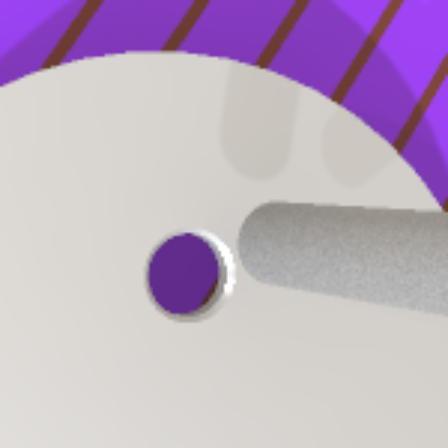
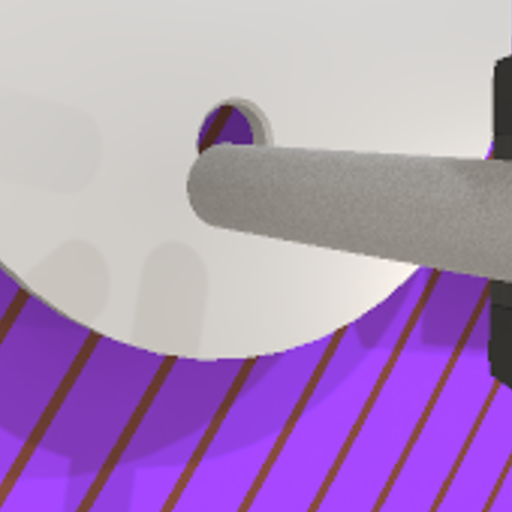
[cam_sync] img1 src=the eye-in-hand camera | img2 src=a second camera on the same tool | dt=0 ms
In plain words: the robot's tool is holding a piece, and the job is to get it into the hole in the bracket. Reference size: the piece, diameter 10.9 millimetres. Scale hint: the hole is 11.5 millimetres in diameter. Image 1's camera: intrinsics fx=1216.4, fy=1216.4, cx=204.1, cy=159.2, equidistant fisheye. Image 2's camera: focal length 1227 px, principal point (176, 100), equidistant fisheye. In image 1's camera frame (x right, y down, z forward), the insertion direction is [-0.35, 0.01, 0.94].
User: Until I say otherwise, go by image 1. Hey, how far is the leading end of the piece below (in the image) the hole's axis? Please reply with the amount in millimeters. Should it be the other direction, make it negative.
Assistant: -6.2

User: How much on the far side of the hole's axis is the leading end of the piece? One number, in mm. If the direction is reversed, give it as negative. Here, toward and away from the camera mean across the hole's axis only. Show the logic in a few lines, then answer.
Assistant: Image 1: tip at (274, 243), hole at (190, 275)
Image 2: tip at (225, 185), hole at (235, 144)
Let g be the gap along the axis, d the offset away from image 1's camera, and s the offset downward in image 1
s ≈ -6.2 mm
In image 1 it looks 9.8 mm out along the axis: 0.34 g + 0.94 d + 0.05 s = 9.8
In image 2 it looks -1.0 mm out along the axis: 0.56 g - 0.82 d + 0.1 s = -1.0
Solving: g = 9.9 mm, d = 7.2 mm
=> +7.2

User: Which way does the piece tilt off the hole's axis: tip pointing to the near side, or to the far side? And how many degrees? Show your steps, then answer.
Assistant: If it were straight, the piece would be seen about 24° from end-on
It's seen about 29° from end-on
Its rear end leans 29 - 24 = 5° to the far side, so its tip points to the near side
=> near side, 5°
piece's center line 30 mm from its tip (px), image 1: (408, 259)
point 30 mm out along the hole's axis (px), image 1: (279, 296)
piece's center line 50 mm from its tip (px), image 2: (476, 216)
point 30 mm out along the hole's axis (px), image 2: (377, 154)
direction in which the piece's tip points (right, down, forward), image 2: [-0.44, 0.00, 0.90]
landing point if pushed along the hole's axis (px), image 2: (184, 180)
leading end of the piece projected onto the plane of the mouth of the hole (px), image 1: (246, 239)

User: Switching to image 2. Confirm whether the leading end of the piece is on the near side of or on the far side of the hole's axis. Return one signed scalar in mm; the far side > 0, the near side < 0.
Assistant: -7.7

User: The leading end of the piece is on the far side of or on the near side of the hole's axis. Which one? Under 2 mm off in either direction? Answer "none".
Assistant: near side
